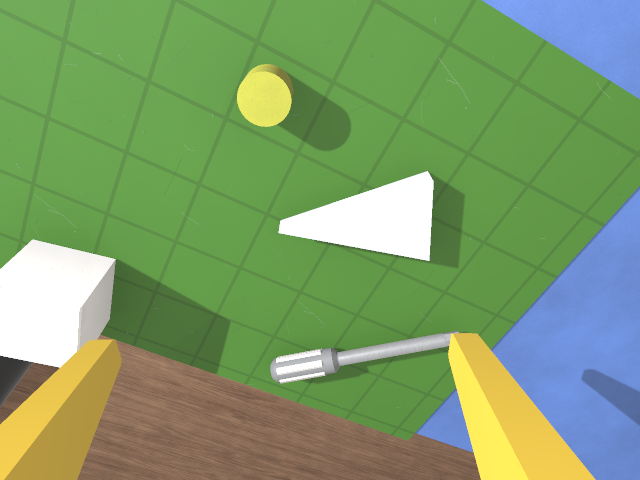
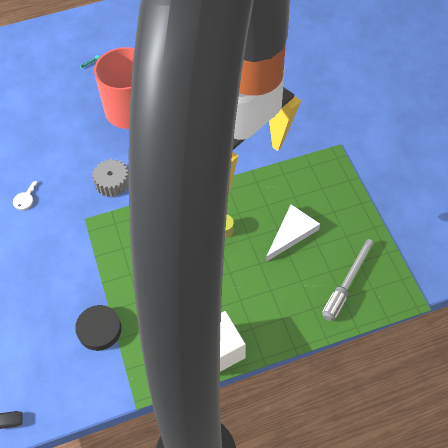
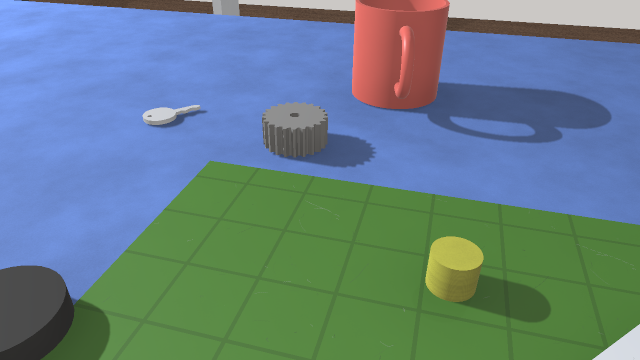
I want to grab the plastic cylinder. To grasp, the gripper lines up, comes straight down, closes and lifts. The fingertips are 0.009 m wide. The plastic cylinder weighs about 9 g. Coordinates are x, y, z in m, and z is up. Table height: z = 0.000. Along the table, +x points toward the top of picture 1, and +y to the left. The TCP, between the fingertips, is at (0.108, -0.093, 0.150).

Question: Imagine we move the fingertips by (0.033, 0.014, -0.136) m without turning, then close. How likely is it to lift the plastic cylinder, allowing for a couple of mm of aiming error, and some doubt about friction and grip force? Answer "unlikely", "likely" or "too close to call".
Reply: likely

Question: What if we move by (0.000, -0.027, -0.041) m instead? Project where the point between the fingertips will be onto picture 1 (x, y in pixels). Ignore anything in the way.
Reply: (374, 259)
